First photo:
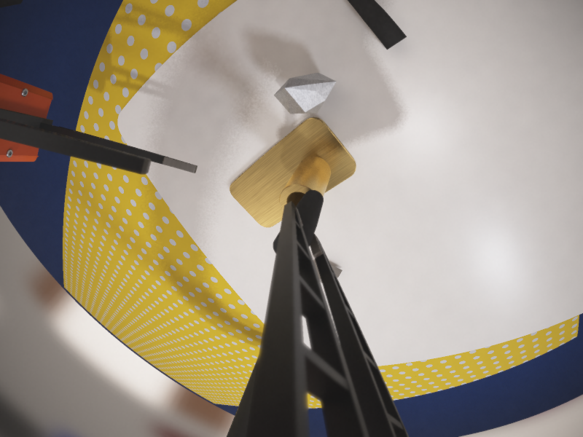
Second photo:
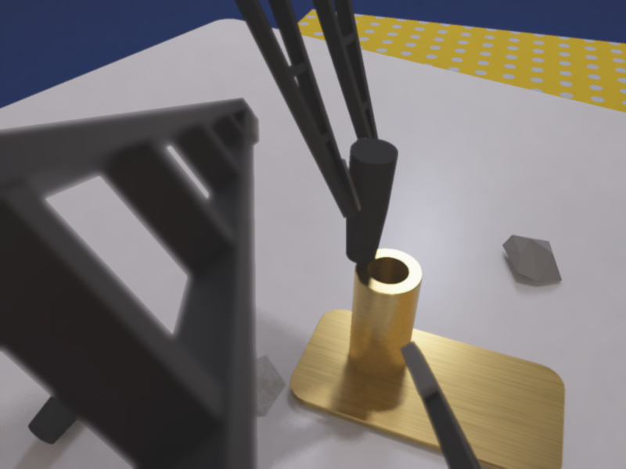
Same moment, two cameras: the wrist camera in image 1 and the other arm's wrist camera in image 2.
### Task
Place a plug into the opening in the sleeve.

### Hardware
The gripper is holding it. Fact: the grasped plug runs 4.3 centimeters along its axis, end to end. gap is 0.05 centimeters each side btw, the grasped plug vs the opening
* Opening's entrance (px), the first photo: (299, 203)
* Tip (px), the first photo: (313, 198)
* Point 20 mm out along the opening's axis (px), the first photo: (289, 222)
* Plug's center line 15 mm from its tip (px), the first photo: (306, 213)
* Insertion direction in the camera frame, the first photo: [0.26, -0.55, 0.79]
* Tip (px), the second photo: (361, 253)
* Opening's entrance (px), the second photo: (388, 270)
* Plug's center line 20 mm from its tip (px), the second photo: (366, 210)
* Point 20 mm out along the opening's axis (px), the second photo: (394, 226)
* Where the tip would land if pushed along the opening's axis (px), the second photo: (360, 260)
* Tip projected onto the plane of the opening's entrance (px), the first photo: (314, 196)
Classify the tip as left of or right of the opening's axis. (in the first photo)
Right
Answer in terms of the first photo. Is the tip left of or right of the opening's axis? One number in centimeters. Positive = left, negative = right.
-0.7
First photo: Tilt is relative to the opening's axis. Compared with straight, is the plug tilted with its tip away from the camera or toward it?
It's tilted with its tip toward the camera.
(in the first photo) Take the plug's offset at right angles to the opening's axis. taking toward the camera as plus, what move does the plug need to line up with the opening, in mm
-9 mm
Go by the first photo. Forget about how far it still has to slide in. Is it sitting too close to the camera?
Yes
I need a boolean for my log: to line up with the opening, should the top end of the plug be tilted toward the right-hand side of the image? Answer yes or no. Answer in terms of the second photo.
no
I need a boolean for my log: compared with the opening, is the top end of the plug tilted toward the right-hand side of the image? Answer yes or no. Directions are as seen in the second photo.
yes
